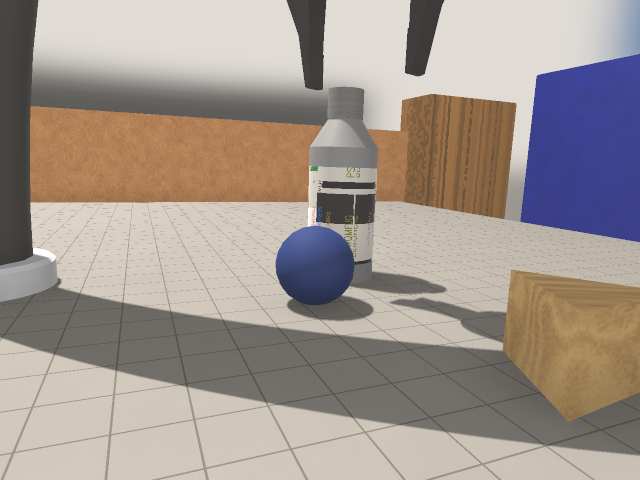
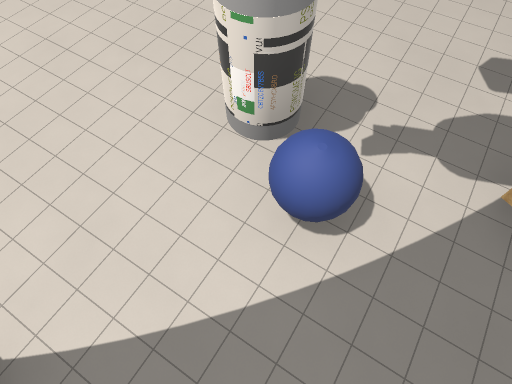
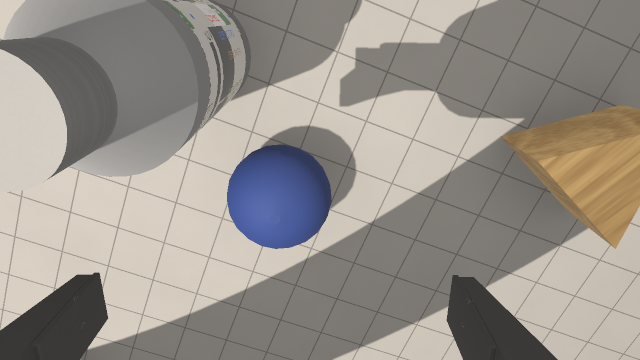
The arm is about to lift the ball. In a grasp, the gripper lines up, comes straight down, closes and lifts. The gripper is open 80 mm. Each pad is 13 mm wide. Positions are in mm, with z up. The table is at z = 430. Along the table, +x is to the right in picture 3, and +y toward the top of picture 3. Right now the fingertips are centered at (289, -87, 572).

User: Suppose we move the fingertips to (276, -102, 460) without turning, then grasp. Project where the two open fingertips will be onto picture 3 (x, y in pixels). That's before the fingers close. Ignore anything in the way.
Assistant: (189, 183) and (354, 184)

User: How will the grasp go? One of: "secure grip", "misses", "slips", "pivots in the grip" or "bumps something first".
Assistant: secure grip
